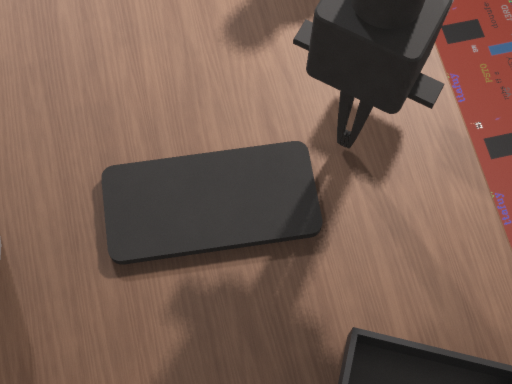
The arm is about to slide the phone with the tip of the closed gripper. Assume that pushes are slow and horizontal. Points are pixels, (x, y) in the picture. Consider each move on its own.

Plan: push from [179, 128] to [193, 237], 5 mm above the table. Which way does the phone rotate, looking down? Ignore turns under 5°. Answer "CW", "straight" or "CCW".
CCW

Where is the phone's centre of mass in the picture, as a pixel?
[211, 201]

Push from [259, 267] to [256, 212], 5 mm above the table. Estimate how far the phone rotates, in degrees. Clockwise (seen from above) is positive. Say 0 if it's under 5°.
-16

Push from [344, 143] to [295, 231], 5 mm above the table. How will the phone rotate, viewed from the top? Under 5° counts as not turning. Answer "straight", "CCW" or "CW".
CW

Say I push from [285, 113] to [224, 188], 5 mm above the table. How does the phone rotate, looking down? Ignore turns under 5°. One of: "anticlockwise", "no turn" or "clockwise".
clockwise

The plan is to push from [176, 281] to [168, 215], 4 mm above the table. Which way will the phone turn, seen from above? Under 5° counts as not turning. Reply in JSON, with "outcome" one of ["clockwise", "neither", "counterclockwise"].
{"outcome": "clockwise"}

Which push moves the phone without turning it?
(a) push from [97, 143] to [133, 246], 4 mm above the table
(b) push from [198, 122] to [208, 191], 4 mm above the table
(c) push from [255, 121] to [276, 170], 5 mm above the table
(b)

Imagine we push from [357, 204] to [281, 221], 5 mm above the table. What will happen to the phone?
It slides, and turns clockwise by about 5° (seen from above).

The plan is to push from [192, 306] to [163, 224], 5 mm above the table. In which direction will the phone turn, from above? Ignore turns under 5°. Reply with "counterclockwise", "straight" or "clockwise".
clockwise

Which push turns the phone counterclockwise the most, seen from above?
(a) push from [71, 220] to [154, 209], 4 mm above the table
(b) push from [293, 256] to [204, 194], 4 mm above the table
(b)
